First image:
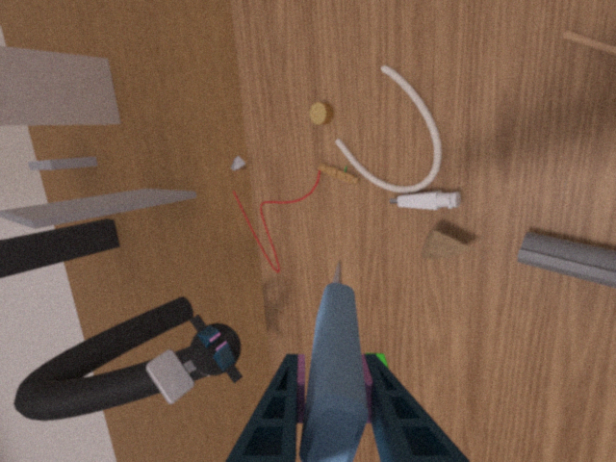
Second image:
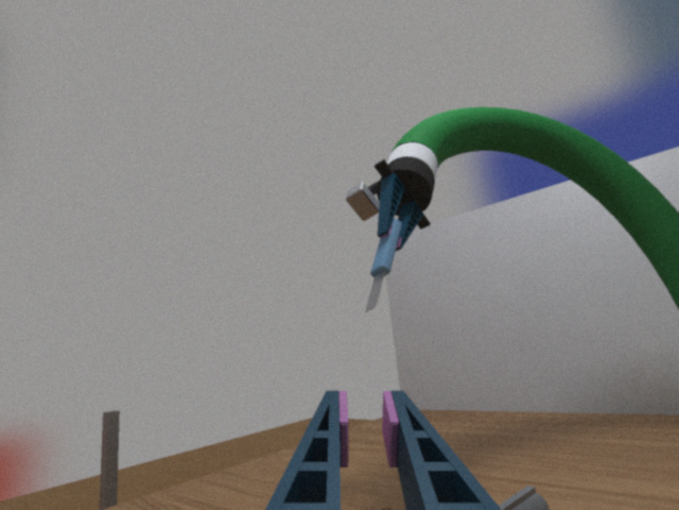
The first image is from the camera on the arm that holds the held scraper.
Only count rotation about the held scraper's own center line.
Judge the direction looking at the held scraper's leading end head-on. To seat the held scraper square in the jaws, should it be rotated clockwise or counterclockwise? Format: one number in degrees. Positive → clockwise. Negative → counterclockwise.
14
